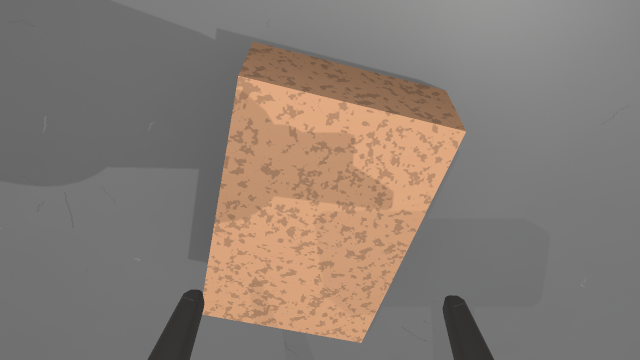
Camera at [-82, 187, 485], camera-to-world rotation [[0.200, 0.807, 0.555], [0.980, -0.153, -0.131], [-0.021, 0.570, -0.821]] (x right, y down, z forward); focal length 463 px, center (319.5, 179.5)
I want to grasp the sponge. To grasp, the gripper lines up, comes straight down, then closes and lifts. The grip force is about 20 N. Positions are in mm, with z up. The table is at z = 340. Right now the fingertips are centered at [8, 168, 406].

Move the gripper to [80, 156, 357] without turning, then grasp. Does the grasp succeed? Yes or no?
No

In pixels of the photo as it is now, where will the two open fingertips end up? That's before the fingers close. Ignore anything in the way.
[260, 324] and [402, 327]

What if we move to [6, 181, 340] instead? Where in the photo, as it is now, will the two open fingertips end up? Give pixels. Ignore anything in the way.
[277, 151] and [445, 154]

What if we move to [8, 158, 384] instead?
[190, 246] and [397, 250]

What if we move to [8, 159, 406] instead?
[171, 302] and [409, 307]

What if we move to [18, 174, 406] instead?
[240, 319] and [471, 324]

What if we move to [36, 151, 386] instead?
[198, 314] and [384, 319]

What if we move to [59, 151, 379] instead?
[223, 339] and [389, 343]
